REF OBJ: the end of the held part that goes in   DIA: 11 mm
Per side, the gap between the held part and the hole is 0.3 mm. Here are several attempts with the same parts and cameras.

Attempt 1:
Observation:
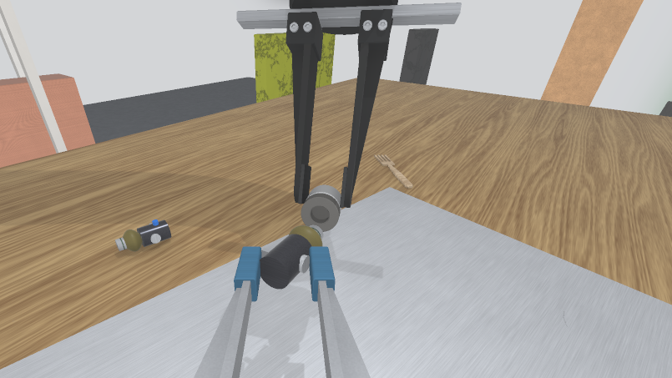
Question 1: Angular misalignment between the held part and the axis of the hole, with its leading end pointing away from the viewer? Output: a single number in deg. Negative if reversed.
-7
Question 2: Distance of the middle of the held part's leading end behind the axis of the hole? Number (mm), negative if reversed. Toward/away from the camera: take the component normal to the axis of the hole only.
6.0
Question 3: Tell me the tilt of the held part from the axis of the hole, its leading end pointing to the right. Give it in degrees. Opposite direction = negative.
15
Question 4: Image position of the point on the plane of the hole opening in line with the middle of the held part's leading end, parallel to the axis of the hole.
(318, 224)
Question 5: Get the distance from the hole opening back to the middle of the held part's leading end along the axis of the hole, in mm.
12.0

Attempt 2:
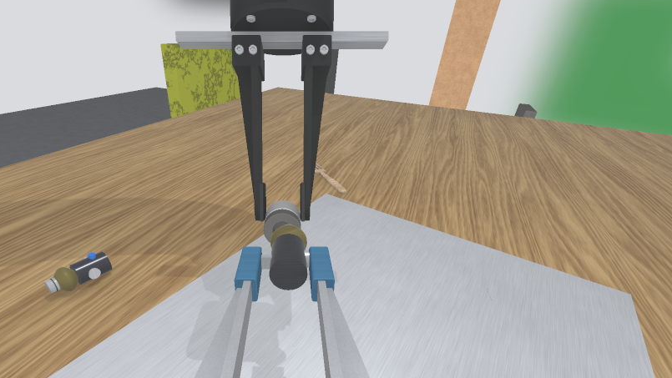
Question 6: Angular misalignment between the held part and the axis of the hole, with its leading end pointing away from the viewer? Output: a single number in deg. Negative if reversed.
0
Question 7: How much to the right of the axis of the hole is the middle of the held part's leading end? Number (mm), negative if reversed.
4.0
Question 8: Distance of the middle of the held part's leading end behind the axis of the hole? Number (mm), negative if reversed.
-2.9
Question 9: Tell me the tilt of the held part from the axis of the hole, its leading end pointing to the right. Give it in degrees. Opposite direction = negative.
0
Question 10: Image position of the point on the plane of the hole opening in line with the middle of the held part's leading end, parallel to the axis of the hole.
(288, 226)
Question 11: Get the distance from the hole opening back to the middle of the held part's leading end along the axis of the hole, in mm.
6.9

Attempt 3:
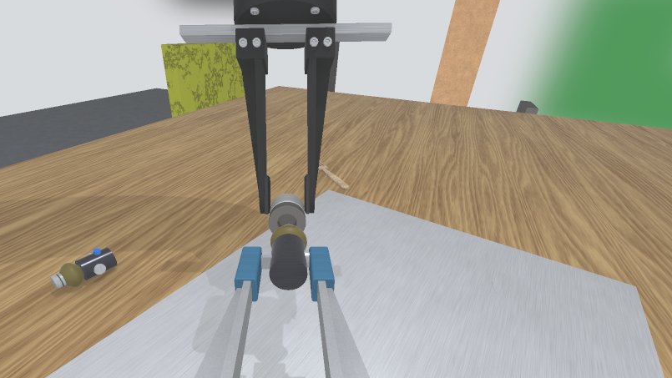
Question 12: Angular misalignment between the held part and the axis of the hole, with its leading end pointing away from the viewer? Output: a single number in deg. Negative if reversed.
0
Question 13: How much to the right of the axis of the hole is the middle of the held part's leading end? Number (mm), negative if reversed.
1.1
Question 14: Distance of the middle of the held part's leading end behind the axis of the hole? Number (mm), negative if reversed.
1.2
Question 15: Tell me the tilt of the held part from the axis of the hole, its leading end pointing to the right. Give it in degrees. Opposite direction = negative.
0
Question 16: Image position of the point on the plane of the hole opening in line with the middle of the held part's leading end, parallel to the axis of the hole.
(288, 225)
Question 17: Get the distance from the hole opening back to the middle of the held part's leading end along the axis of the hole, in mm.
9.6

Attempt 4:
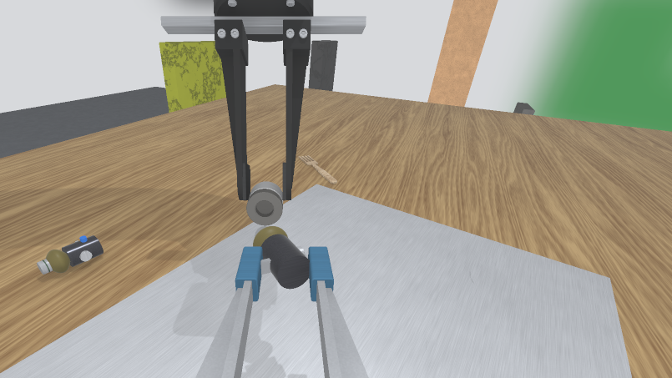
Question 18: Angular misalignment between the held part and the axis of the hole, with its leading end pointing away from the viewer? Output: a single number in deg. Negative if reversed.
6
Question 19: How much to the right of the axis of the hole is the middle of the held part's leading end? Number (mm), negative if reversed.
1.8
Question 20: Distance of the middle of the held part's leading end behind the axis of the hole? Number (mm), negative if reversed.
6.5
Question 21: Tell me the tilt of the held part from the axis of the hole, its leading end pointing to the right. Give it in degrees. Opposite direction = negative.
-23
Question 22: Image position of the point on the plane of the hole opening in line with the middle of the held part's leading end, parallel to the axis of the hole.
(265, 218)
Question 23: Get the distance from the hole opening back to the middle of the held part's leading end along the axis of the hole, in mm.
22.3

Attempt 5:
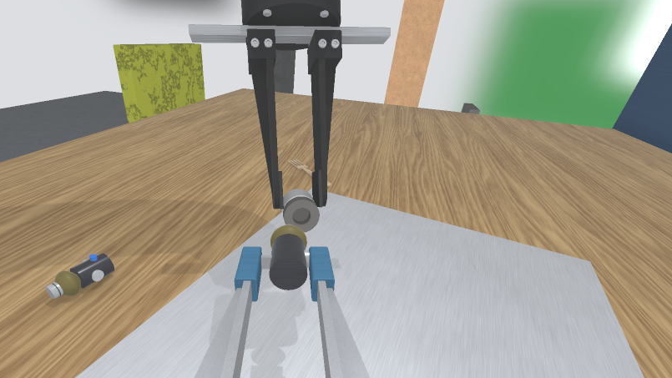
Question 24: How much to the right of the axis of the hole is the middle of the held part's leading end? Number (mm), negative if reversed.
-10.9
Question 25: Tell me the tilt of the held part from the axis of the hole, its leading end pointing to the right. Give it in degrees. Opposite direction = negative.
7
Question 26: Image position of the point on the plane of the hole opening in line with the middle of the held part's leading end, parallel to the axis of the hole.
(285, 220)
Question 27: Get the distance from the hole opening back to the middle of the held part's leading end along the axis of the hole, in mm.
17.5
